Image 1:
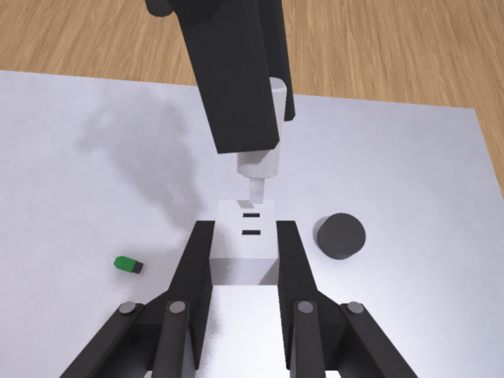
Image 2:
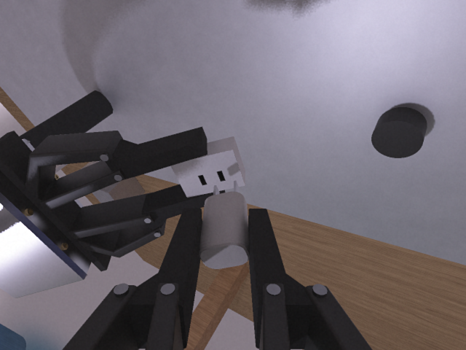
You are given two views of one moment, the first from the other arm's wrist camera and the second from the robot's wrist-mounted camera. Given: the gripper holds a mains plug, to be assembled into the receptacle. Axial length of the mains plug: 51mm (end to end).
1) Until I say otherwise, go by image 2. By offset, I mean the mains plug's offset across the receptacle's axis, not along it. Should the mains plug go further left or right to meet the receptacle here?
left
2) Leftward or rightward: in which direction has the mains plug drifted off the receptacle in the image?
Rightward
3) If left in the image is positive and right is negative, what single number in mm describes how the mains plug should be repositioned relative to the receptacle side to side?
+9.9 mm
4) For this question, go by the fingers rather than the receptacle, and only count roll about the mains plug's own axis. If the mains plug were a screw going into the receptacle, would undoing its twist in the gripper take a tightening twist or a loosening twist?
It would take a tightening twist of 17 degrees.
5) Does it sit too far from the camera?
No.
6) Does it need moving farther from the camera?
Yes.
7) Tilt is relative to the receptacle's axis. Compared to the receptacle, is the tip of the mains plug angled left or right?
Left.
